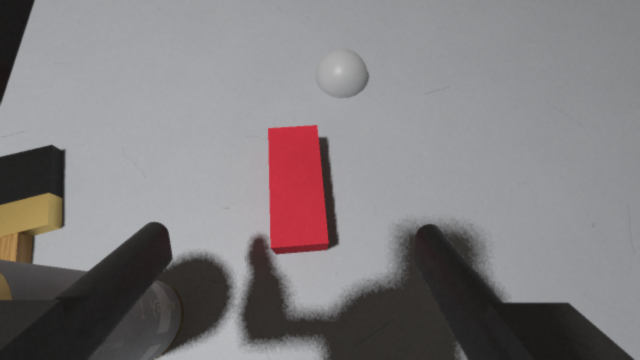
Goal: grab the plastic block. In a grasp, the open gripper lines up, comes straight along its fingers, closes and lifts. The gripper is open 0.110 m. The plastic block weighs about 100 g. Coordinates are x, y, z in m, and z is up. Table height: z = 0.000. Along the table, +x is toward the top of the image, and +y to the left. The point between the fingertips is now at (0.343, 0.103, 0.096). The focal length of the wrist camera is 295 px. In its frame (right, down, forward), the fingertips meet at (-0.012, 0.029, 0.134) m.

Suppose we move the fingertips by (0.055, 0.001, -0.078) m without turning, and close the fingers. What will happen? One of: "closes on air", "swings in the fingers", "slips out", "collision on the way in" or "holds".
holds

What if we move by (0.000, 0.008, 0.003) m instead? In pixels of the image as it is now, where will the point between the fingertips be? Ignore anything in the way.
(275, 243)

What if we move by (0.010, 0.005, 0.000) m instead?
(282, 222)
